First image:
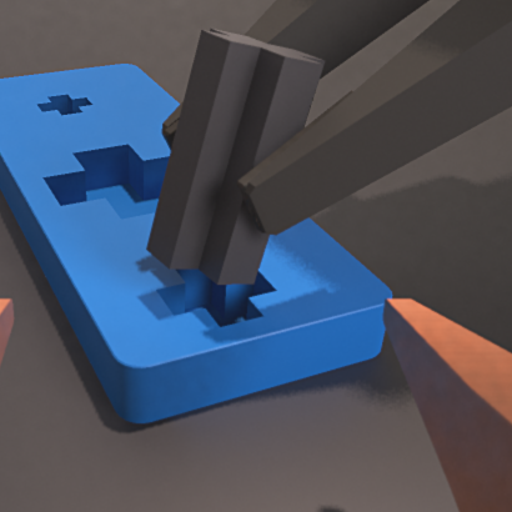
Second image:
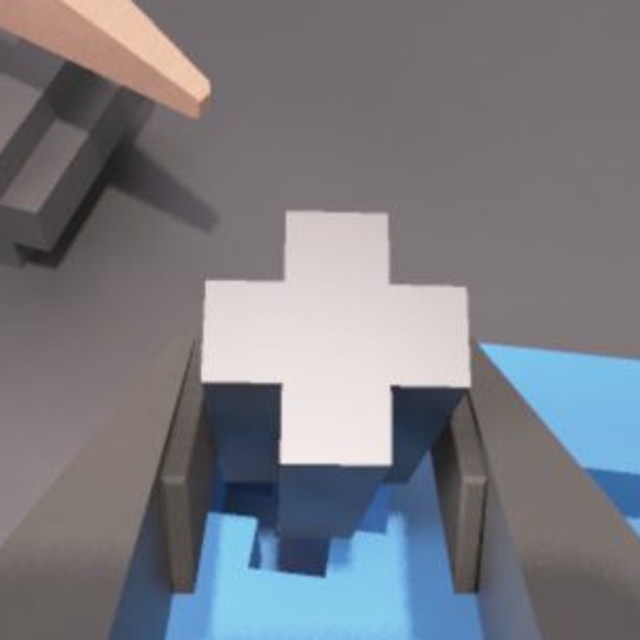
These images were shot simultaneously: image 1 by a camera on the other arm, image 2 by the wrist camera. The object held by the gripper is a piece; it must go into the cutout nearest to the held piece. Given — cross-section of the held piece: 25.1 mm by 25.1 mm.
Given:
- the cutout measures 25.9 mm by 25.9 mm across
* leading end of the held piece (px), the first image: (203, 259)
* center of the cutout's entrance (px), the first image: (216, 290)
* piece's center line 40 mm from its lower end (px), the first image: (254, 82)
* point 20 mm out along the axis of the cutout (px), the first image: (220, 214)
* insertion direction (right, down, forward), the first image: [-0.01, 0.82, 0.58]
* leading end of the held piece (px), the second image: (316, 446)
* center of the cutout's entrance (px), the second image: (300, 489)
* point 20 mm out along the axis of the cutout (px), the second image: (297, 415)
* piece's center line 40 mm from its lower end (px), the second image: (332, 357)
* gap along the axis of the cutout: 0.80 cm
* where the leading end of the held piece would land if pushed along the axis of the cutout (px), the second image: (316, 474)
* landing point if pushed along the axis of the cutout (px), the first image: (202, 288)
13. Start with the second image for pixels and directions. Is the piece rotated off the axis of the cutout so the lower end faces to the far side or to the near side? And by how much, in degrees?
far side, 17°
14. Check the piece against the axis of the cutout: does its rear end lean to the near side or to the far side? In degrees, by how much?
near side, 17°
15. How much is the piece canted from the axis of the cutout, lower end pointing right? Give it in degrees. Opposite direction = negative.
-2
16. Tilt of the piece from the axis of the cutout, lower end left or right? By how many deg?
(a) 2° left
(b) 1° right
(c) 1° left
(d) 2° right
a
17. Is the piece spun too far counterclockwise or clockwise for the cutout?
Counterclockwise
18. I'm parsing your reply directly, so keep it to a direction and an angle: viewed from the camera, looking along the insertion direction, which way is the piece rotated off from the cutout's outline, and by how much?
counterclockwise 8°
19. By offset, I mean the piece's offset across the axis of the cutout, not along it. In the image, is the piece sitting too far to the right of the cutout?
Yes
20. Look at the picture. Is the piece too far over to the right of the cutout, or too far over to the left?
right
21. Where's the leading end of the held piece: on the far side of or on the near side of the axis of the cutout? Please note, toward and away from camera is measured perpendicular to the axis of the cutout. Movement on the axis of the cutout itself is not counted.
far side
